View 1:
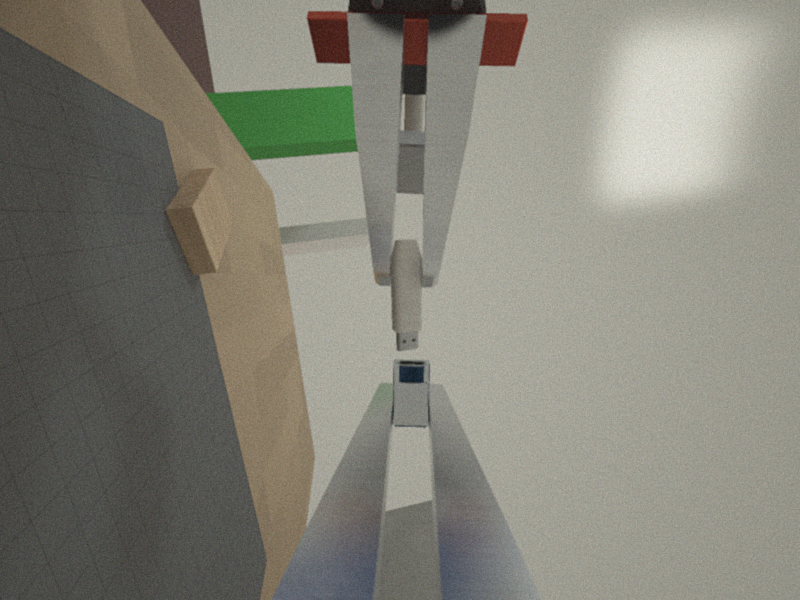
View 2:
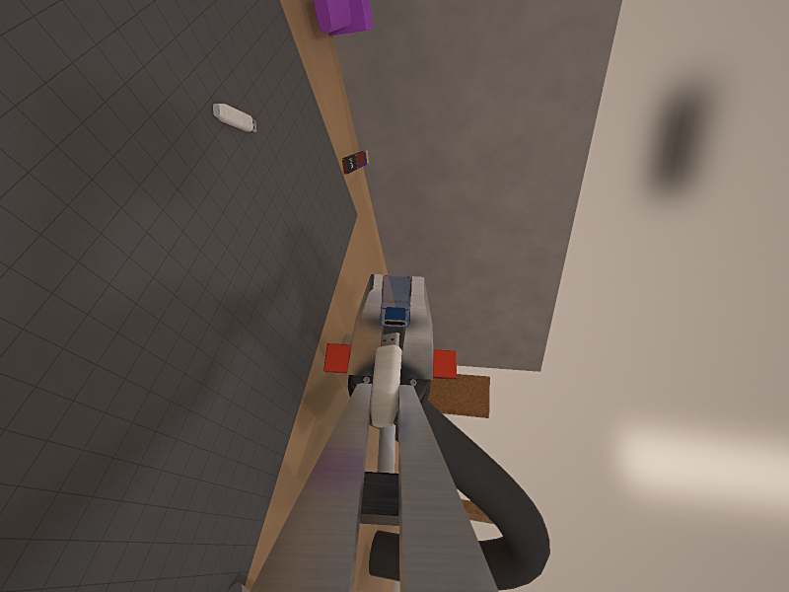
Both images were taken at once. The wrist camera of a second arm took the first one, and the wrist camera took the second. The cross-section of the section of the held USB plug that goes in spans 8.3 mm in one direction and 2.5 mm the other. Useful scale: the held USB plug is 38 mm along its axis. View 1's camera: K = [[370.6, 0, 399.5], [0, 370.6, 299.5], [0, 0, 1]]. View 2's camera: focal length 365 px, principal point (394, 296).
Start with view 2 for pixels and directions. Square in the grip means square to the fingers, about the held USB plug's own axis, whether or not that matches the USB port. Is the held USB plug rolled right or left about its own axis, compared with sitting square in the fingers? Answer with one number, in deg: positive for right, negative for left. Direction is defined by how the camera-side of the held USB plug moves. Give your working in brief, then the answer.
Across its tip, its midline runs from (381, 336) to (399, 333)
Square in the fingers, that would run from (380, 334) to (400, 335)
So it's rolled about 27° left
So: -27
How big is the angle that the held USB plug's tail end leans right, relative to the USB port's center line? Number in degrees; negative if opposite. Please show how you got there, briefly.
Tip at (390, 334)
30 mm back along its center line: (384, 404)
If it were straight, that would be at (386, 405)
The difference has a component of 2.3 px left
At about 2.67 px/mm, that's 2.3 / 2.67 = 0.9 mm
Its tail end leans asin(0.9 / 30) = 2° that way, so its tip points right
So: -2
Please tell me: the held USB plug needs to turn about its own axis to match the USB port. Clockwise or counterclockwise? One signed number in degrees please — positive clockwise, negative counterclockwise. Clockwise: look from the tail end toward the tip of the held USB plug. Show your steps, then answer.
Across its tip, its midline runs from (381, 336) to (399, 333)
Matched to the USB port, that would run from (380, 333) to (400, 335)
So it's rolled about 27° counterclockwise
So: 27
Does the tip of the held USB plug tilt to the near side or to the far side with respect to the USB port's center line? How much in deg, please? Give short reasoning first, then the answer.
Tip at (390, 334)
30 mm back along its center line: (384, 404)
If it were straight, that would be at (386, 405)
The difference has a component of 0.9 px to the near side
At about 0.87 px/mm, that's 0.9 / 0.87 = 1.0 mm
Its tail end leans asin(1.0 / 30) = 2° that way, so its tip points to the far side
So: 2 degrees to the far side
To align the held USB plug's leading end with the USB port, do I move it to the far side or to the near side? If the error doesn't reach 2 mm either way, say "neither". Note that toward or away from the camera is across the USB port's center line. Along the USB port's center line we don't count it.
neither
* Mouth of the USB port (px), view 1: (411, 363)
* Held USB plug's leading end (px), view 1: (407, 349)
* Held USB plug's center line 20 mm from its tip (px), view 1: (406, 292)
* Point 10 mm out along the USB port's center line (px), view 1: (412, 336)
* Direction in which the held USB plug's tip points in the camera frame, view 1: [0.02, 0.98, 0.18]
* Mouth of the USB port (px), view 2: (394, 323)
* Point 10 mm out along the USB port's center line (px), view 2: (393, 343)
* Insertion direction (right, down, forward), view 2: [0.04, -0.82, 0.57]
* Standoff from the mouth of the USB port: 5.4 mm
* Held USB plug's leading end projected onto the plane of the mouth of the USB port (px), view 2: (391, 323)
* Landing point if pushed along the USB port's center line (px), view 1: (407, 363)
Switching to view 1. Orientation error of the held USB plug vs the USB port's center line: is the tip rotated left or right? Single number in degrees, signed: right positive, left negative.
2
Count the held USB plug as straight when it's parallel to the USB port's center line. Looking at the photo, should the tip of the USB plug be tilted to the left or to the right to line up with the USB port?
To the left.
